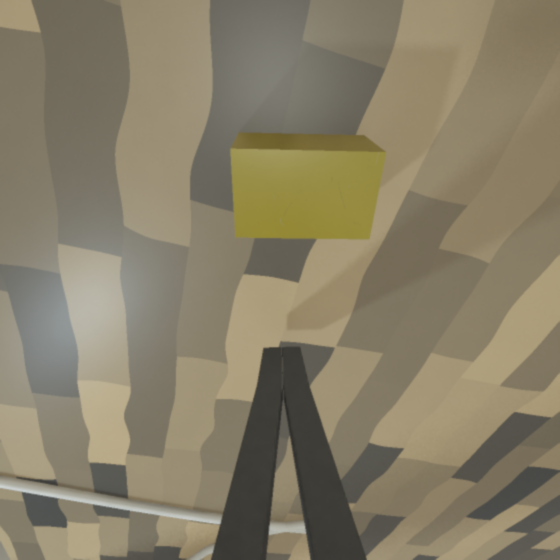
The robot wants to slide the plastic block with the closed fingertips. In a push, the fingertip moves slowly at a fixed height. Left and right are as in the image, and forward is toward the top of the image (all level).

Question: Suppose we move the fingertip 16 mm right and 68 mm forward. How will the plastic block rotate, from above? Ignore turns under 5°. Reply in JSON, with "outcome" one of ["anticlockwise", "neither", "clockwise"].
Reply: {"outcome": "anticlockwise"}

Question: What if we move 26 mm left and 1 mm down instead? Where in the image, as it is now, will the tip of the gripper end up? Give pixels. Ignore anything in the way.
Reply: [224, 353]

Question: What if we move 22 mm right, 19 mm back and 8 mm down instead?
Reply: [325, 370]

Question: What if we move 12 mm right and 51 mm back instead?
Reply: [304, 422]

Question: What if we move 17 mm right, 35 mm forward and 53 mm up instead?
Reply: [354, 409]
